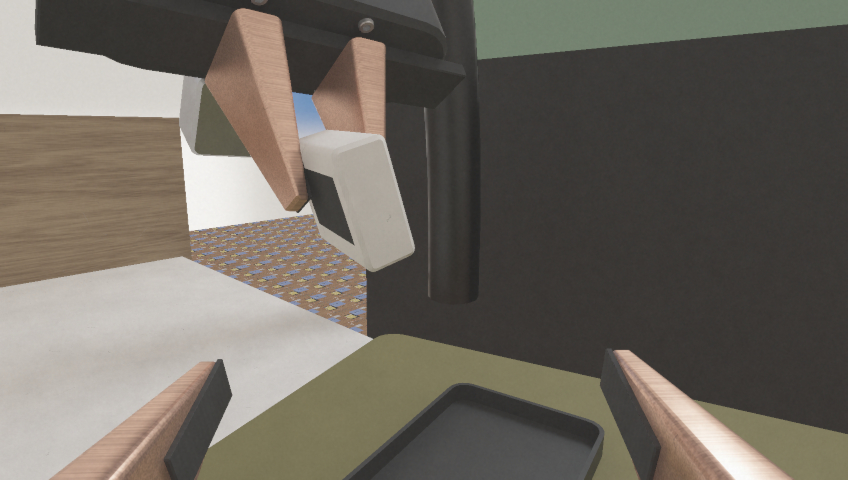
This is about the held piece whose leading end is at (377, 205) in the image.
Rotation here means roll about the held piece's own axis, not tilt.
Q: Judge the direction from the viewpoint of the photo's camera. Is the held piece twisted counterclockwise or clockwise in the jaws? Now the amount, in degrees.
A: 22.6° counterclockwise
